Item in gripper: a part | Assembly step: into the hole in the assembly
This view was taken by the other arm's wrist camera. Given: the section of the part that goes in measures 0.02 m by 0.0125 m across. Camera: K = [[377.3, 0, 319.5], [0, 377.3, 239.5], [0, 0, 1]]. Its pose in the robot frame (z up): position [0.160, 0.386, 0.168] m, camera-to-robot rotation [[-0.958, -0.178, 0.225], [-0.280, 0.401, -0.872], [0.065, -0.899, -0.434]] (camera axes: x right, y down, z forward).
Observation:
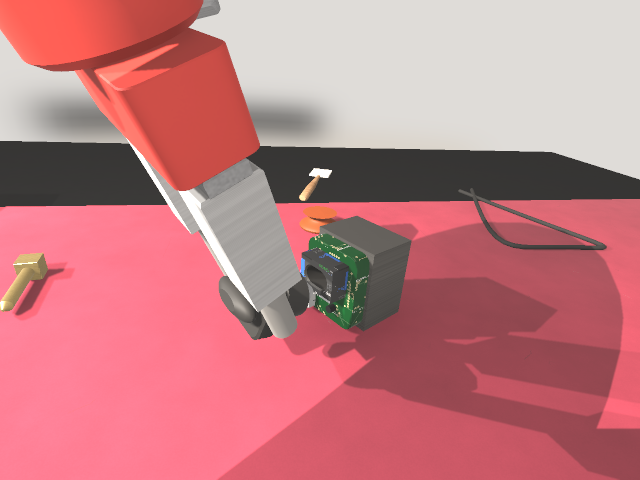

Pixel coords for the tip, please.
(307, 289)
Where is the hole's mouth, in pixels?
(315, 277)
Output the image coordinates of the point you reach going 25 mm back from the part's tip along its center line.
(276, 293)
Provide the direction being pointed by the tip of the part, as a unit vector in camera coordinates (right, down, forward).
[0.70, 0.00, 0.71]
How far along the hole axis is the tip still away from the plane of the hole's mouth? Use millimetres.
10.4 mm
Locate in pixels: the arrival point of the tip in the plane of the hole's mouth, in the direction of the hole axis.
(319, 284)
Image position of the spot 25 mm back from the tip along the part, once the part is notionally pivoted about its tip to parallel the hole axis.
(274, 302)
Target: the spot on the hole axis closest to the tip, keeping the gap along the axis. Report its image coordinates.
(303, 282)
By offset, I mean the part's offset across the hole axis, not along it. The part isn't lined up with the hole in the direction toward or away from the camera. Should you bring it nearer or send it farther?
Farther
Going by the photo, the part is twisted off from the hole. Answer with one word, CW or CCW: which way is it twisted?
CW
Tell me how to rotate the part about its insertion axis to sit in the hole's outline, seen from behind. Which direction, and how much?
Counterclockwise, 11.3 degrees
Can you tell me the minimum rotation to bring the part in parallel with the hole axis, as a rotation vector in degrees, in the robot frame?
[-13, 8, -1]
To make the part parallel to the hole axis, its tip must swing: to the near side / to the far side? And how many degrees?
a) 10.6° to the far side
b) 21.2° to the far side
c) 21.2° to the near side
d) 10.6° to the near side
d
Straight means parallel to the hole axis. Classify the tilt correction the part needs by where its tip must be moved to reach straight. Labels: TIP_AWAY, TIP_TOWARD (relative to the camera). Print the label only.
TIP_TOWARD
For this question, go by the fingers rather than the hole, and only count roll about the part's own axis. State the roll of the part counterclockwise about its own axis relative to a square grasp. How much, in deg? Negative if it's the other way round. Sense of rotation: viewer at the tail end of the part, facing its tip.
-3.2
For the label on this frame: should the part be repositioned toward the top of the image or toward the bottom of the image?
Top
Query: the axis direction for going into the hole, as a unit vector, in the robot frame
[-0.54, -0.84, 0.00]
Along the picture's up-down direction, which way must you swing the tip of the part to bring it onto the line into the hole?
Upward
